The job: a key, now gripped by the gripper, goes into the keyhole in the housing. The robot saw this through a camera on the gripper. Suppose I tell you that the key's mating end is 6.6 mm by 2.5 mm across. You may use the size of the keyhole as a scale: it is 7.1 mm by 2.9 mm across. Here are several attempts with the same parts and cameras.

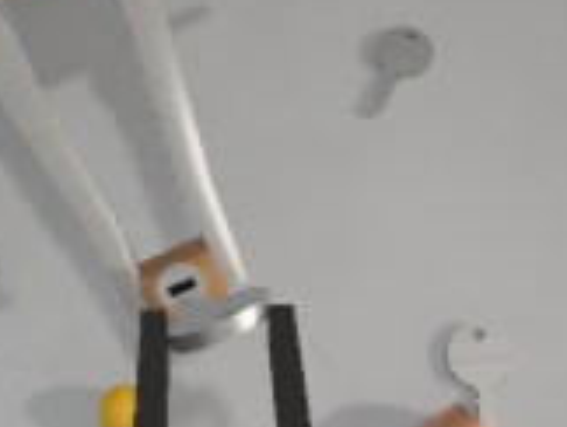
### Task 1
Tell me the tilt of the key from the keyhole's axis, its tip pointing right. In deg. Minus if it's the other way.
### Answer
-9
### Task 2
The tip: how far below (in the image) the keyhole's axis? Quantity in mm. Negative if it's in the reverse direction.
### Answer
-2.2
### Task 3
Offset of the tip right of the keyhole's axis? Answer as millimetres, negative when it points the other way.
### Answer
-0.9
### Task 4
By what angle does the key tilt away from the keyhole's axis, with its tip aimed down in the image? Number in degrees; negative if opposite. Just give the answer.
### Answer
+7
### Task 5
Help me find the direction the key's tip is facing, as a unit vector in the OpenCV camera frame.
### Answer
[-0.17, -0.17, 0.97]

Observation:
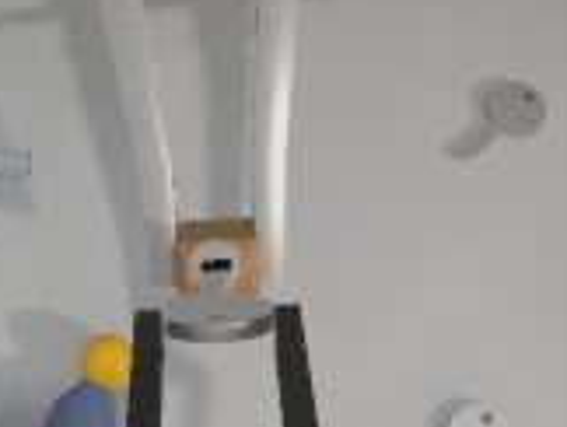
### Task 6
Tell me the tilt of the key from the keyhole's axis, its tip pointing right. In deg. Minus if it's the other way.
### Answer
0
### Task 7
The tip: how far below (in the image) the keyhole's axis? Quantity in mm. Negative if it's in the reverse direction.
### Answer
+0.1
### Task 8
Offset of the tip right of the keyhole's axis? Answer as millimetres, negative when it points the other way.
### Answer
-0.1
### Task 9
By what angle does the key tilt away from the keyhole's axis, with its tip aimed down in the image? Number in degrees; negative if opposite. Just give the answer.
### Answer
0
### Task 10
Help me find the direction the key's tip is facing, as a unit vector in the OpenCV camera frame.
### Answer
[0.06, -0.34, 0.94]

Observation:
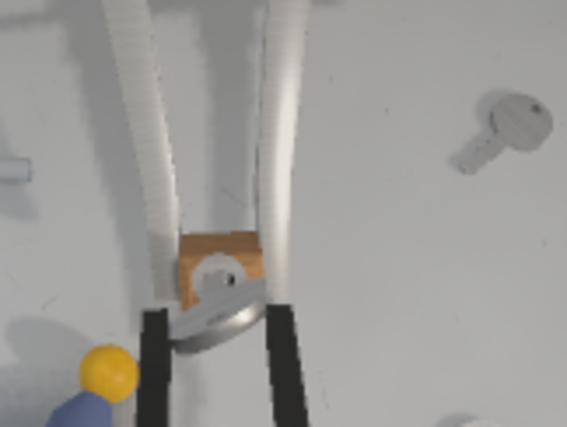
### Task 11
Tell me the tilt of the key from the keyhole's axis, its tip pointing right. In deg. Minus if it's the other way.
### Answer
0
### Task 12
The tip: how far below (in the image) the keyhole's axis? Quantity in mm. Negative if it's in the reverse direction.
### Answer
-2.6
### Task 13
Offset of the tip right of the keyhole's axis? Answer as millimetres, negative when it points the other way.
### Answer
-0.5
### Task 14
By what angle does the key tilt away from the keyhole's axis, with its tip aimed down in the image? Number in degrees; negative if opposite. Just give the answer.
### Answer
0
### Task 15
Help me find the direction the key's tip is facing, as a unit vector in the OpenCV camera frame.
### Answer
[0.06, -0.34, 0.94]

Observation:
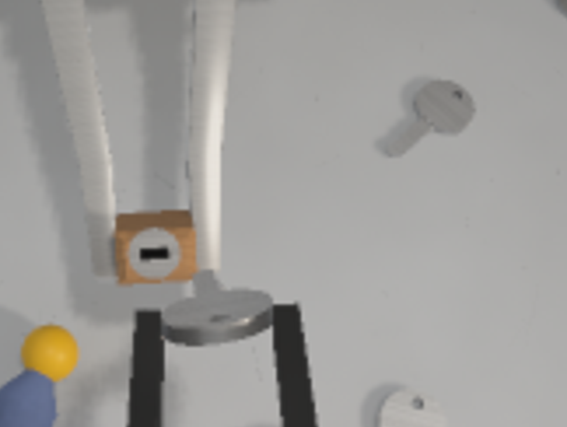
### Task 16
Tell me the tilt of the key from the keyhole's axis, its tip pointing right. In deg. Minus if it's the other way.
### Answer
0
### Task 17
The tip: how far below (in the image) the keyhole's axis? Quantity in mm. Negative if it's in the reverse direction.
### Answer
+0.5
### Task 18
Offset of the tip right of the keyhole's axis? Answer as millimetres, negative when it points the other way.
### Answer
+11.3
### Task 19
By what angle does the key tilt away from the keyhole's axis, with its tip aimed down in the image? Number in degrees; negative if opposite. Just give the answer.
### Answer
-1
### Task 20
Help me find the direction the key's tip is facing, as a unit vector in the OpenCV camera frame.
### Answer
[-0.01, -0.35, 0.94]

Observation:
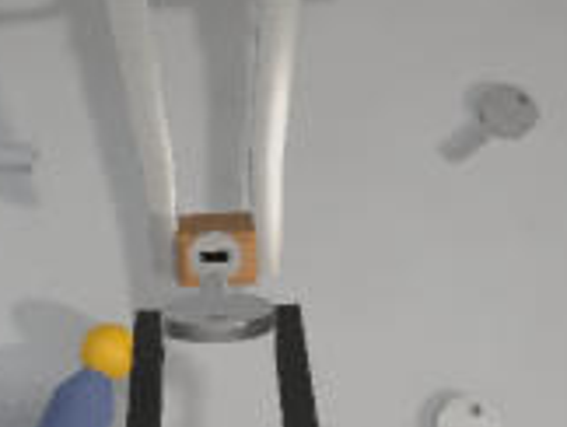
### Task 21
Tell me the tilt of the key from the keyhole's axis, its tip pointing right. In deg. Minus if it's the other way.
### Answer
0
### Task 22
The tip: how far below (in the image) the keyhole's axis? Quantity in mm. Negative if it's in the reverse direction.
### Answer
0.0
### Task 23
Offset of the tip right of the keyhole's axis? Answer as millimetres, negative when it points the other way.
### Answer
0.0
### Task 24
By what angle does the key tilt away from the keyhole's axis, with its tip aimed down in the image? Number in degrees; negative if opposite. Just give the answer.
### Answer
0
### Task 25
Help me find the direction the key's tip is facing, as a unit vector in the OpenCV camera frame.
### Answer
[0.06, -0.34, 0.94]

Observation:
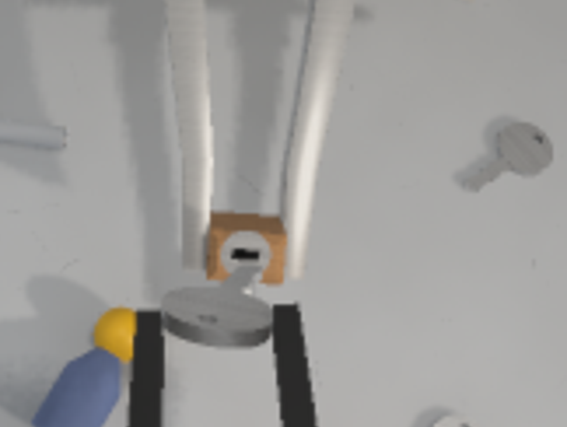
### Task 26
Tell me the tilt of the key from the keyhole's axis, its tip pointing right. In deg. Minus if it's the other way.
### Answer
+16
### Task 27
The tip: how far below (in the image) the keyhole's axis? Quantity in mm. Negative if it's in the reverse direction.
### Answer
-3.4
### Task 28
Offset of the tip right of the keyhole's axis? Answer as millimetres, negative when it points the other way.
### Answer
+0.8
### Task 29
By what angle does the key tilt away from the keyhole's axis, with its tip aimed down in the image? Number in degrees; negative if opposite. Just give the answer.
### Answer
-3
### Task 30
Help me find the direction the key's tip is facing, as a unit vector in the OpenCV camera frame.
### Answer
[0.34, -0.38, 0.86]

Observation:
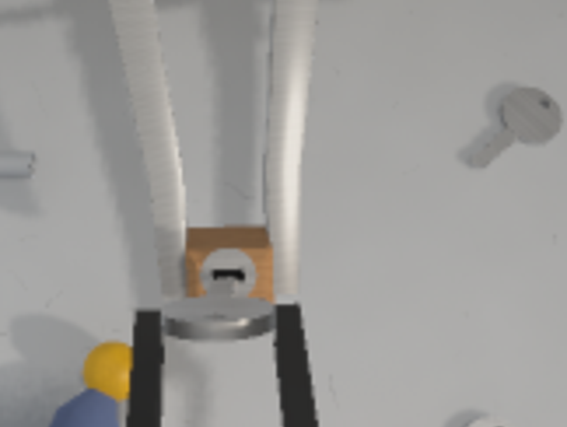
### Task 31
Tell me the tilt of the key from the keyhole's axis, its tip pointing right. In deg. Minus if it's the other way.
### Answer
+5
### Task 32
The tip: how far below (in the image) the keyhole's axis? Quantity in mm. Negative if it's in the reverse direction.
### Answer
+1.2
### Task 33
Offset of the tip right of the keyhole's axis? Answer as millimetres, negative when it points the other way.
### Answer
+0.1
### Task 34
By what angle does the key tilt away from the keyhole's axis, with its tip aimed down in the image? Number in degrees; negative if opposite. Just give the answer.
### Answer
+2
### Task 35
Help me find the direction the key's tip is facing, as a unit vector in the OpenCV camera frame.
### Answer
[0.16, -0.30, 0.94]
